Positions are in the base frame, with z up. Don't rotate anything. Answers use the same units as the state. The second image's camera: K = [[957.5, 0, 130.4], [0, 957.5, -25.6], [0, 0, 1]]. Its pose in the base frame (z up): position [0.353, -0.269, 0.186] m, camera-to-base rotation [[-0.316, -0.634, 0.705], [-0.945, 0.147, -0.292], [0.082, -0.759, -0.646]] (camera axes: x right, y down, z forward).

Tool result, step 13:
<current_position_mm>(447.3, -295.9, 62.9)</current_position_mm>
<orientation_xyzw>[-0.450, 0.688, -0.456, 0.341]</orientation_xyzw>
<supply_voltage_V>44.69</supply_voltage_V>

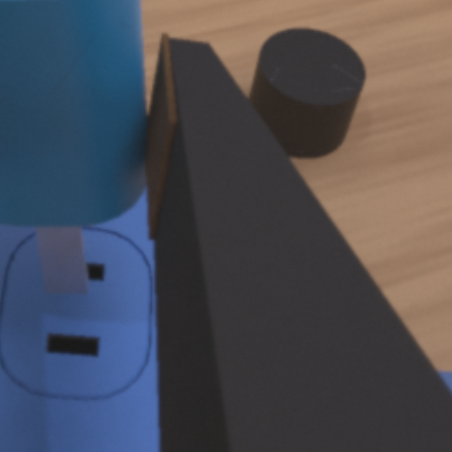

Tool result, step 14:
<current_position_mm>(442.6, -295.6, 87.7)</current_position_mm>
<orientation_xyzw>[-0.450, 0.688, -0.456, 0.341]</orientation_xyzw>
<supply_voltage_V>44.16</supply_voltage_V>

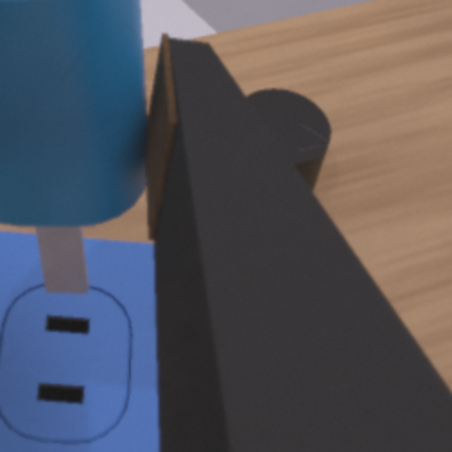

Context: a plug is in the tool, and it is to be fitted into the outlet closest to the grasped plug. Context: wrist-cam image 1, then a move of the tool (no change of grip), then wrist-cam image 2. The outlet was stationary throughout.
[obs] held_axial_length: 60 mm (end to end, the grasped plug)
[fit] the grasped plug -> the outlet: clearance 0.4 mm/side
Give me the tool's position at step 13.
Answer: (447.3, -295.9, 62.9)
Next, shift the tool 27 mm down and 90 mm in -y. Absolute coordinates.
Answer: (442.6, -385.6, 60.7)
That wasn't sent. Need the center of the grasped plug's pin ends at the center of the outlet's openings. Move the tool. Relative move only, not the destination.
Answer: (-0.1, 0.0, -31.1)
